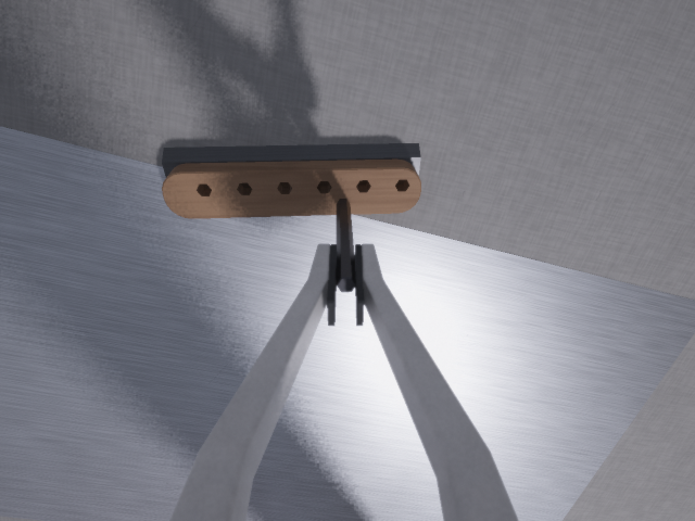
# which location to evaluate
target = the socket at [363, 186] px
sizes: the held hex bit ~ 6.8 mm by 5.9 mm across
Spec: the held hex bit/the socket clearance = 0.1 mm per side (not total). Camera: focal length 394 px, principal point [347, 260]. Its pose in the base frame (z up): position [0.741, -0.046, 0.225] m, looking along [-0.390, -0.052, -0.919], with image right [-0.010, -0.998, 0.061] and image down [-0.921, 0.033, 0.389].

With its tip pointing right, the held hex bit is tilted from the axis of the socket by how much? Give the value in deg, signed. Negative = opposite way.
1

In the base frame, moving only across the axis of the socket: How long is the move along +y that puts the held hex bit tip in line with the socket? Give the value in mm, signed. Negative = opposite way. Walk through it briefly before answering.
Move right ≈ 10.9 mm, along [0.16, -0.99, 0.03]
Move farther from the camera ≈ -7.1 mm, along [-0.96, -0.16, -0.22]
y: 10.9 × -0.99 + -7.1 × -0.16 = -9.7 mm
Final answer: -9.7

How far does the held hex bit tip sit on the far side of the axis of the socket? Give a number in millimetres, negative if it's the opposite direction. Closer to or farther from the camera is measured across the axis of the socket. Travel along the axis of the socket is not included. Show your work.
Tip at [343, 204], socket at [363, 186]
Gap along the axis ≈ 0.5 mm
Pushed straight in, it lands at [343, 203]
Its miss has a component of 13.6 px farther from the camera
Scale that way ≈ 1.91 px/mm
Offset = 13.6 / 1.91 = 7.1 mm
Final answer: 7.1

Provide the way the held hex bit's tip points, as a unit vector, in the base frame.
[0.12, -0.04, -0.99]

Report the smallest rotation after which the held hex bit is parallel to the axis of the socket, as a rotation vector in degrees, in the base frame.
[2, -6, 0]

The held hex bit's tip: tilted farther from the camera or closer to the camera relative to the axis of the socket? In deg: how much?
6 degrees farther

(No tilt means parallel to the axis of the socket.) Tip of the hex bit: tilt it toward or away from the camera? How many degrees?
Toward, 6°

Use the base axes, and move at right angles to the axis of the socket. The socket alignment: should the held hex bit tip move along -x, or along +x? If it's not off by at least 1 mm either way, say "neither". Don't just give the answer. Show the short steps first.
Move right ≈ 10.9 mm, along [0.16, -0.99, 0.03]
Move farther from the camera ≈ -7.1 mm, along [-0.96, -0.16, -0.22]
x: 10.9 × 0.16 + -7.1 × -0.96 = 8.6 mm
Final answer: +x

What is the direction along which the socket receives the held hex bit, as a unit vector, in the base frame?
[0.22, 0.00, -0.98]

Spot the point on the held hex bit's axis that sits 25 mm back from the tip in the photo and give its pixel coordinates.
[344, 226]

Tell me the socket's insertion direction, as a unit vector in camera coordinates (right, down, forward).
[-0.06, -0.58, 0.81]

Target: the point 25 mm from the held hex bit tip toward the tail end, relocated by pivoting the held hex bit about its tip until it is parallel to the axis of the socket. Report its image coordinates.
[346, 231]
